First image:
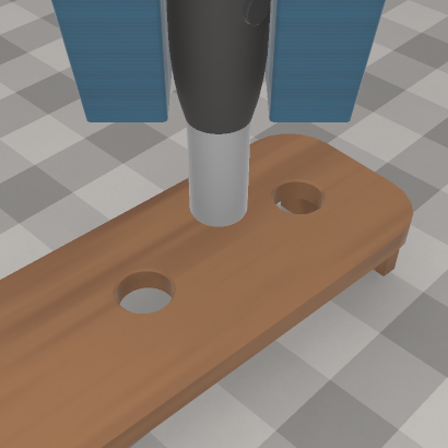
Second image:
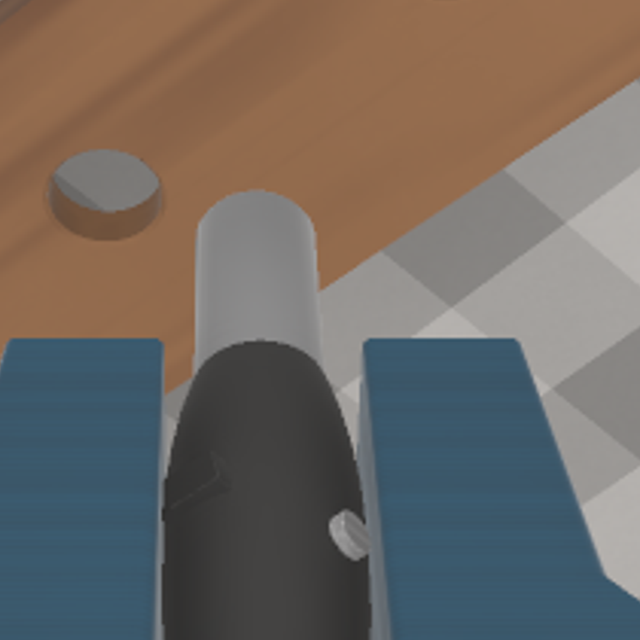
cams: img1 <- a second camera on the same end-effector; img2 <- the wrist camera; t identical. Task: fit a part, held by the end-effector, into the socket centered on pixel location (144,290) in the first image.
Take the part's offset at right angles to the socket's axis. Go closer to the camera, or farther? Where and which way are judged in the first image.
Closer.
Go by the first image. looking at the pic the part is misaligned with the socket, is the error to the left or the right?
to the right
